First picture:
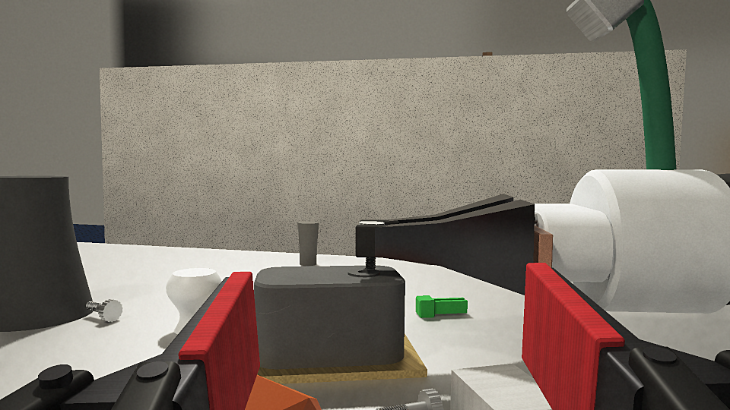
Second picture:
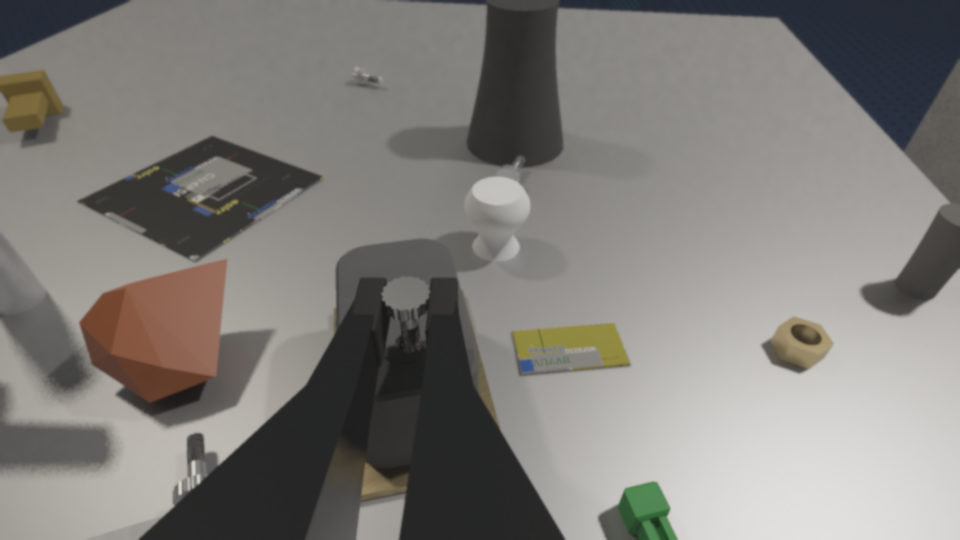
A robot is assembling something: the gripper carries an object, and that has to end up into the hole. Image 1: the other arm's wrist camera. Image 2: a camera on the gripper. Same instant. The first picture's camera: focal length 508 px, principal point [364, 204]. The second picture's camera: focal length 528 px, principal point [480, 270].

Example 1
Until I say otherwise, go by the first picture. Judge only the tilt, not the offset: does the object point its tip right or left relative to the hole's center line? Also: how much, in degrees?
left, 1.2°
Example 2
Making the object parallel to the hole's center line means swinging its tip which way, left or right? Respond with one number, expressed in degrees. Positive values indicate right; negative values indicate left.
1.2
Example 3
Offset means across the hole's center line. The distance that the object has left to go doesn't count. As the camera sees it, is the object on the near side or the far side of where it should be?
the far side
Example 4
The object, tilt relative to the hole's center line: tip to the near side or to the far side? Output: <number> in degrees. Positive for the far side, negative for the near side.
-0.4
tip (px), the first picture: [370, 268]
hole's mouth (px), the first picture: [363, 271]
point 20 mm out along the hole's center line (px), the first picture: [364, 235]
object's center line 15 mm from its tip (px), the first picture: [371, 241]
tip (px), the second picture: [412, 346]
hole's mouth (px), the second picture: [404, 341]
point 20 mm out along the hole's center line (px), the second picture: [399, 299]
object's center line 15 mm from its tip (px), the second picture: [408, 316]
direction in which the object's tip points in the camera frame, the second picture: [-0.01, 0.73, 0.68]
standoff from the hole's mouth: 1.2 mm
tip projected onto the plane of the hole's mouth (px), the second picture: [412, 349]
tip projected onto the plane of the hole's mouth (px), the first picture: [370, 270]
